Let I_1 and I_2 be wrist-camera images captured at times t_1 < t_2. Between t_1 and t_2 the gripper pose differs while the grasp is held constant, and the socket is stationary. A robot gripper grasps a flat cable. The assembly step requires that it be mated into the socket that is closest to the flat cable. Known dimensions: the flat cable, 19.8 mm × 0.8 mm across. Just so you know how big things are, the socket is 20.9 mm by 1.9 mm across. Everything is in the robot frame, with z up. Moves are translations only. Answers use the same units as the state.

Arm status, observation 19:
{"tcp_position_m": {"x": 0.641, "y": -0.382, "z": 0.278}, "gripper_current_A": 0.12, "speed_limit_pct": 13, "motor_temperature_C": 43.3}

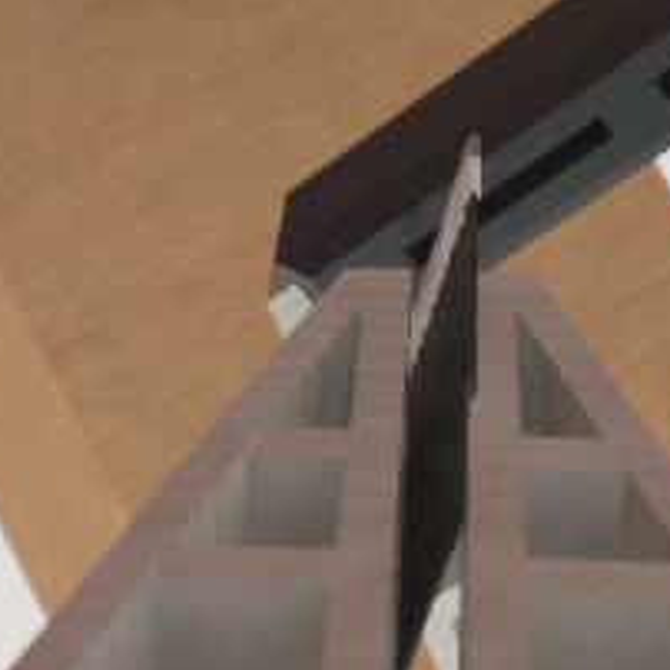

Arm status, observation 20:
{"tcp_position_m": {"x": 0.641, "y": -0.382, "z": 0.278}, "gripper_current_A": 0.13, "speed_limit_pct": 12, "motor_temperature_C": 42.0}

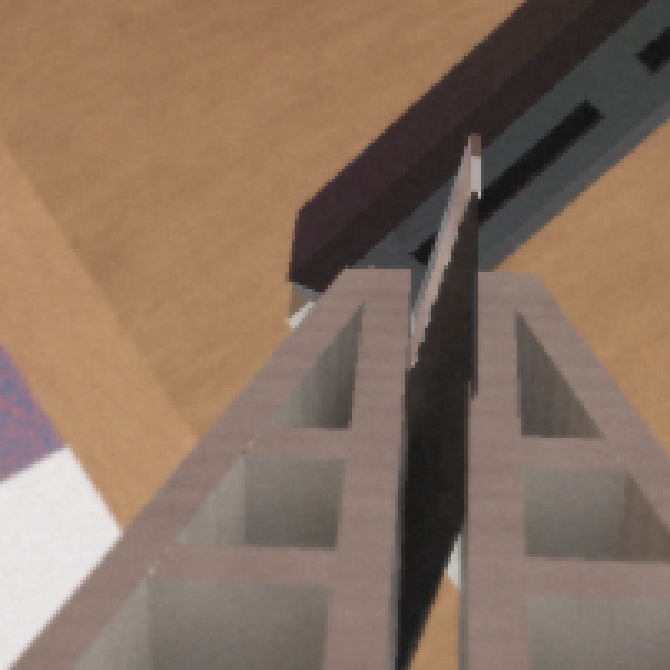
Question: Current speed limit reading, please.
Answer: 12%

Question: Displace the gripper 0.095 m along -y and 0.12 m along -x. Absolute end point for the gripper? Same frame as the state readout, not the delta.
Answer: {"x": 0.521, "y": -0.477, "z": 0.278}
